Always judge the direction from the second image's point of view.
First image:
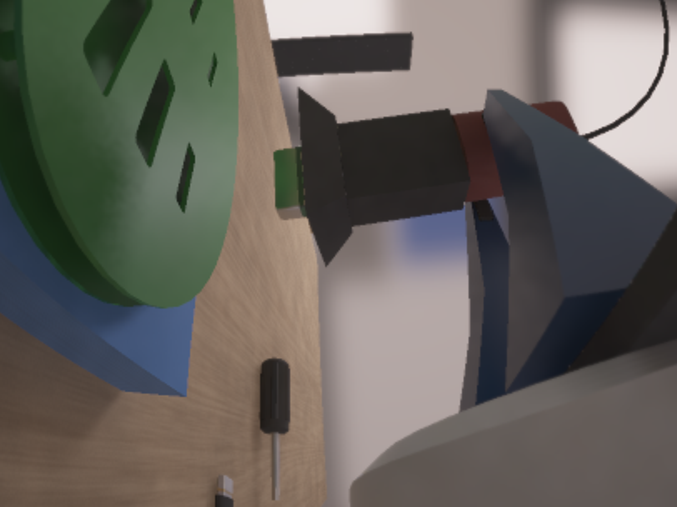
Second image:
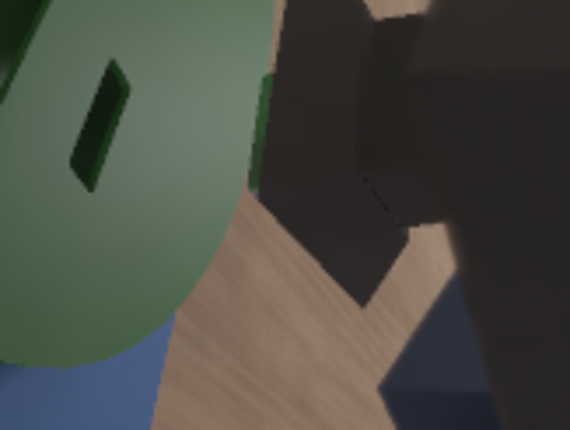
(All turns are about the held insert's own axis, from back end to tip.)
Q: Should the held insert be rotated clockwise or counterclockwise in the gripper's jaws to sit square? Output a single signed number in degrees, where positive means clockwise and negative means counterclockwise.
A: 17
